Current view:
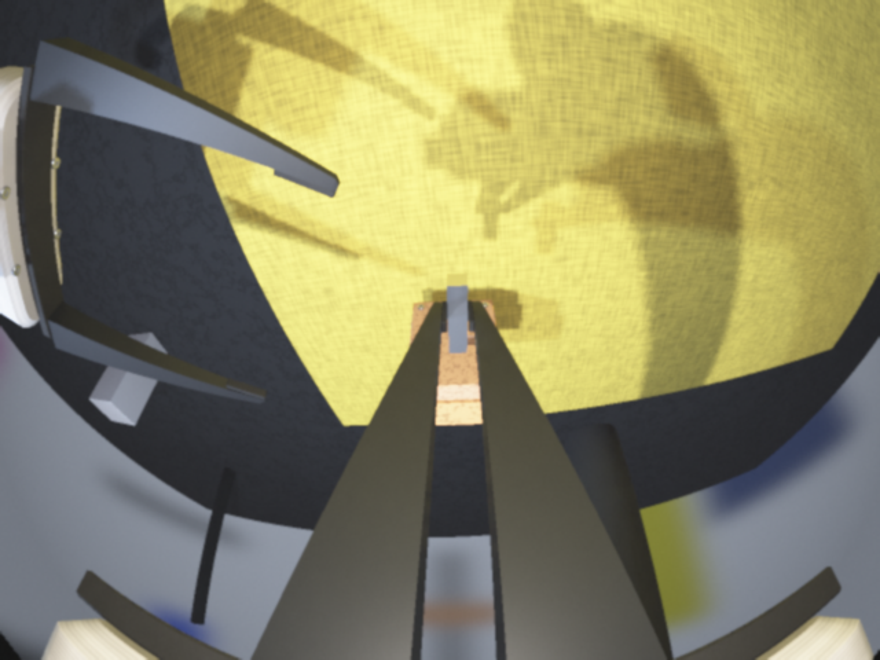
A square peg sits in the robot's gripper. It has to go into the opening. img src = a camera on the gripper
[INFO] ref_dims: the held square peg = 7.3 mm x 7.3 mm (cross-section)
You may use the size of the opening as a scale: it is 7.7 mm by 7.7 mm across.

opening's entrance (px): (467, 340)
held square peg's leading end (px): (458, 346)
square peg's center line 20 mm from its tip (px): (457, 310)
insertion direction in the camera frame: [0.03, 0.74, 0.67]
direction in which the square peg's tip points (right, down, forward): [0.03, 0.74, 0.67]
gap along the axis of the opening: 39.4 mm
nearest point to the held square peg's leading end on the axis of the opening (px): (468, 286)
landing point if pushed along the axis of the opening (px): (458, 398)
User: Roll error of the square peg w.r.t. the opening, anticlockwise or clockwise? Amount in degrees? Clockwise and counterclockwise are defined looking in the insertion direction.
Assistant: Unclear from this view: probably between 6° clockwise and 29° anticlockwise. I'd look again from closer, or from another side.
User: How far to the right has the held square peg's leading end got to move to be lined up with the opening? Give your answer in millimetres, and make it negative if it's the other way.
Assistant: 4.8
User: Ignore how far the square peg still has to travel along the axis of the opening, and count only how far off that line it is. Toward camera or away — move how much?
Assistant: 40.8 mm away from the camera.
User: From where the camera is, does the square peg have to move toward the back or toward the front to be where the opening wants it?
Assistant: back
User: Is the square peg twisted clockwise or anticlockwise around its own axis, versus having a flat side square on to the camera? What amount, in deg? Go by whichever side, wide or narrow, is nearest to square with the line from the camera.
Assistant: Can't tell exactly from this view: probably between 28° clockwise and 8° anticlockwise. A closer look or another angle would help.
